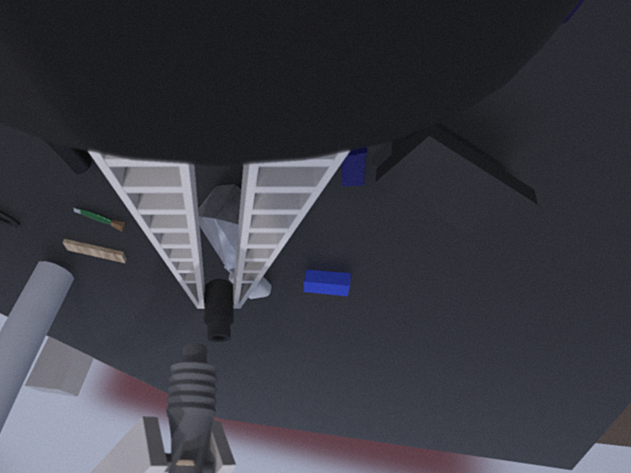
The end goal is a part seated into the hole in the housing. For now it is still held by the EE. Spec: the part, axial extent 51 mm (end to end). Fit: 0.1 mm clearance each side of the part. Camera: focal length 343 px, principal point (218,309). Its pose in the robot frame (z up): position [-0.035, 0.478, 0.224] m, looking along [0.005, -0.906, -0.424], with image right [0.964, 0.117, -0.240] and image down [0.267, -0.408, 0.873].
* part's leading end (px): (195,347)
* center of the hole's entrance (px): (218,338)
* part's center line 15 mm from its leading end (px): (190,417)
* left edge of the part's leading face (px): (183,346)
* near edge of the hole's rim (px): (219,335)
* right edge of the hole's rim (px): (225,338)
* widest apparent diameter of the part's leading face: 24 px
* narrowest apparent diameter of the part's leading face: 8 px
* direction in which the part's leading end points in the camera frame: [0.03, -0.89, 0.45]
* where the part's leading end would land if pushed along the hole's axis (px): (198,249)
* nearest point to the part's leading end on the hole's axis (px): (218,400)
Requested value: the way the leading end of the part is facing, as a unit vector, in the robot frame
[-0.20, -0.03, -0.98]
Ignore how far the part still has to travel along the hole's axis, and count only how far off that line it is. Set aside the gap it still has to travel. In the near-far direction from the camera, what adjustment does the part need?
Move it farther from the camera.
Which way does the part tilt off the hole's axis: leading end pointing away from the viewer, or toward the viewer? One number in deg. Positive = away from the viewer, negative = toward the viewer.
+1
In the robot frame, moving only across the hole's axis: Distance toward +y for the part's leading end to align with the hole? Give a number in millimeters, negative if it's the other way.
-62.6
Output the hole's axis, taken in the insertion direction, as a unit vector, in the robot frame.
[-0.24, -0.02, -0.97]
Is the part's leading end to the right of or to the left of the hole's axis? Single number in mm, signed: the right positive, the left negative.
-6.7
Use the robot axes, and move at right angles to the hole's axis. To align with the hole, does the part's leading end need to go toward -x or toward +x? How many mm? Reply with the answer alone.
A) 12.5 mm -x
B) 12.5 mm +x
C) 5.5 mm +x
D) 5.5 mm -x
B
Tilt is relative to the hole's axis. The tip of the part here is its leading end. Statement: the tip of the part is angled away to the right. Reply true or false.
true
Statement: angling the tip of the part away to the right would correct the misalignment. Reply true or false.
false
